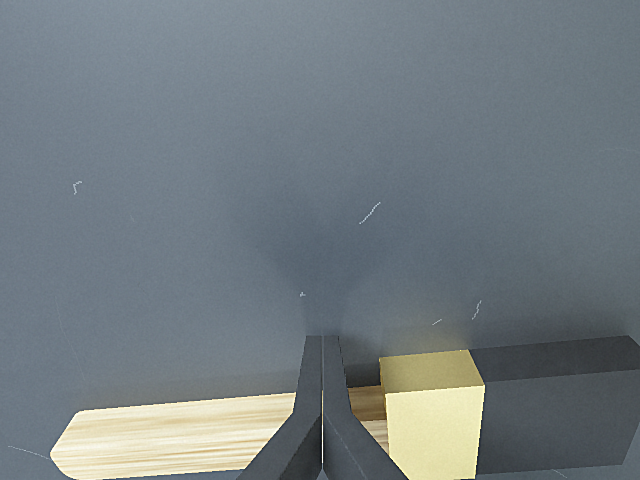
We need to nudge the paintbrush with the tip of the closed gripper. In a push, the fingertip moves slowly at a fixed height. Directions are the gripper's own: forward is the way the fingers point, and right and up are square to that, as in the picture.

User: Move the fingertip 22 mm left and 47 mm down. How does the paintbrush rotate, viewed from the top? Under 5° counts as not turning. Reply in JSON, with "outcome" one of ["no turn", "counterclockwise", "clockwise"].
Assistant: {"outcome": "counterclockwise"}
